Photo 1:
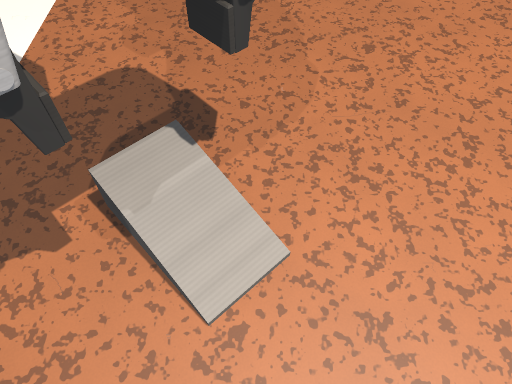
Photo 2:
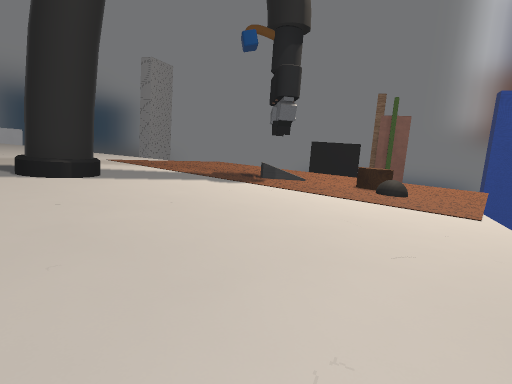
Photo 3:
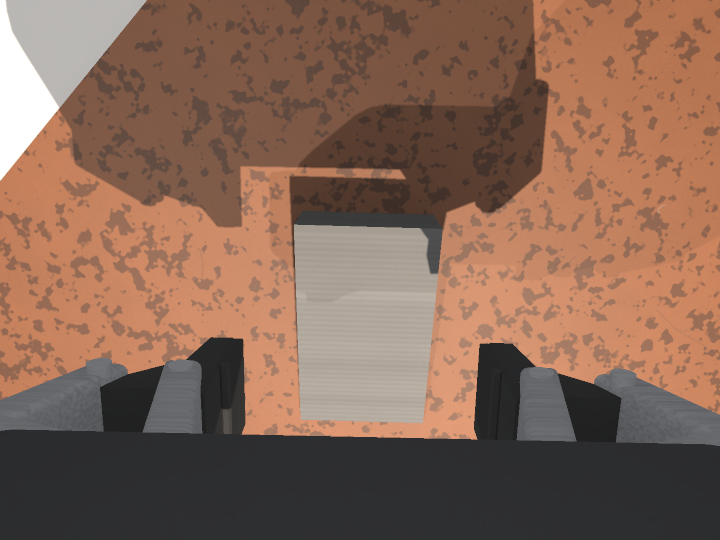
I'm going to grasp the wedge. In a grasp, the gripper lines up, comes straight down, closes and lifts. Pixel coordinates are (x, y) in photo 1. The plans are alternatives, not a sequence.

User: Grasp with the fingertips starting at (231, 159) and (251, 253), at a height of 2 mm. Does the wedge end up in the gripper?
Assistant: No

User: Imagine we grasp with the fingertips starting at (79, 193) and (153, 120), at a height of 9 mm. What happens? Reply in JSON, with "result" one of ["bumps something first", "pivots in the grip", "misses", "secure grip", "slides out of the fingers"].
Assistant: {"result": "slides out of the fingers"}

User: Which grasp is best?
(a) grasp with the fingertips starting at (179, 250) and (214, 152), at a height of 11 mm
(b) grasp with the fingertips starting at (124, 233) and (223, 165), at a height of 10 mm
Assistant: (b)

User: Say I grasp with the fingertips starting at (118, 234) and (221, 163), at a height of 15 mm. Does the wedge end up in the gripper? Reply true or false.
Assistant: true
